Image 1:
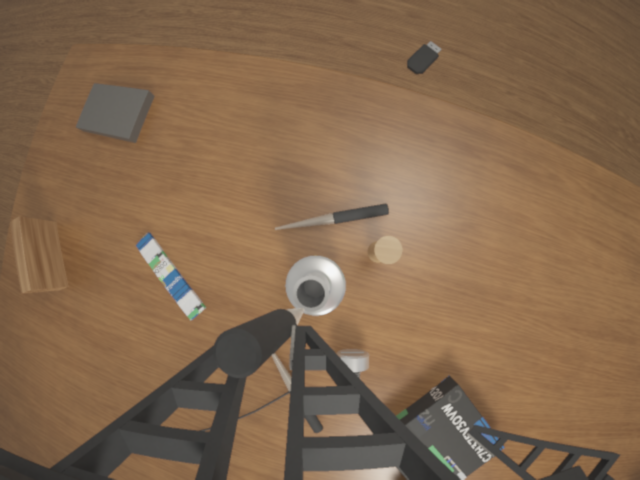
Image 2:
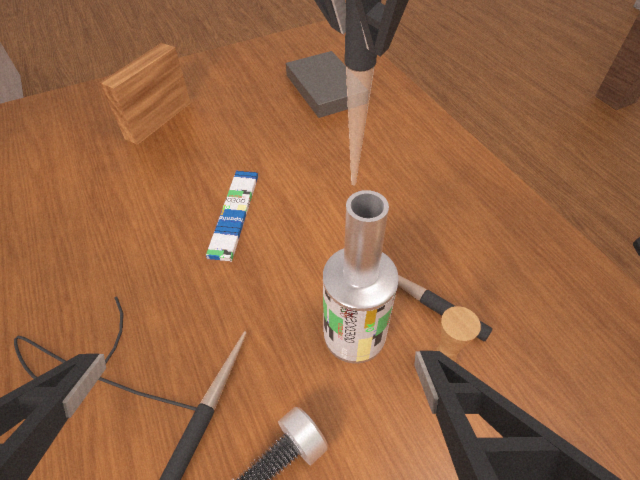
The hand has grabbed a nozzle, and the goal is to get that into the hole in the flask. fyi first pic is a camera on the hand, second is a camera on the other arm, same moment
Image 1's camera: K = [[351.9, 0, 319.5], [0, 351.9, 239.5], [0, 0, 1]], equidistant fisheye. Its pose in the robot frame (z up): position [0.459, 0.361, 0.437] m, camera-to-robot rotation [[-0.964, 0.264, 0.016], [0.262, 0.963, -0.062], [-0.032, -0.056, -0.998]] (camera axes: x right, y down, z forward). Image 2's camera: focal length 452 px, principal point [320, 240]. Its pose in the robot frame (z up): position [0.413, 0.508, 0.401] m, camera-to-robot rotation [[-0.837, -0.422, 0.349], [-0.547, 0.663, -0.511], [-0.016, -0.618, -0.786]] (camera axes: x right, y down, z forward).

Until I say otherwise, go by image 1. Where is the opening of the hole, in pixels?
[310, 293]
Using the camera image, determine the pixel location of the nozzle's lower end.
[302, 309]
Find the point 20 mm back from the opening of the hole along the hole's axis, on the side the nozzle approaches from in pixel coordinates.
[308, 297]
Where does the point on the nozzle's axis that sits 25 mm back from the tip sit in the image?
[294, 315]
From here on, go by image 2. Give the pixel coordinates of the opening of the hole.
[367, 205]
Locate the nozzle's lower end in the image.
[353, 183]
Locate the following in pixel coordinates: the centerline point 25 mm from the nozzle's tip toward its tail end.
[356, 136]
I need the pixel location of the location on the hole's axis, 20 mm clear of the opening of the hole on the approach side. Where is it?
[370, 174]
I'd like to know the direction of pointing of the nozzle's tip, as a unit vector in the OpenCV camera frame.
[0.01, 0.67, 0.74]
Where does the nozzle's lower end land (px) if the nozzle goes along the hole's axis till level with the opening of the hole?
[352, 208]
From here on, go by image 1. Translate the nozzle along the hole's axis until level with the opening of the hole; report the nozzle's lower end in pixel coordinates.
[304, 305]
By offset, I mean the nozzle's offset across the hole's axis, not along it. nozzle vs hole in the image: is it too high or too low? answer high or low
low
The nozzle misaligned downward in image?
Yes
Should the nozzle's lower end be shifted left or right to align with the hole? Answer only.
Right
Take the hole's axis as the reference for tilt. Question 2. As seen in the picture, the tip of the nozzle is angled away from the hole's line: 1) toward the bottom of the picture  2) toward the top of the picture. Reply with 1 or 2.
1
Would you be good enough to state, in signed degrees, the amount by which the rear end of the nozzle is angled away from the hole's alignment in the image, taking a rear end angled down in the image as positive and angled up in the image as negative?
-3°
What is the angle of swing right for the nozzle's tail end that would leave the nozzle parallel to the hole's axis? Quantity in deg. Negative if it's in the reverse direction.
3
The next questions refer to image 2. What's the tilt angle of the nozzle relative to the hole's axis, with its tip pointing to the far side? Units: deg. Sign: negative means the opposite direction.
-4
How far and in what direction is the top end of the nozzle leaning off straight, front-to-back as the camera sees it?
4° away from the camera
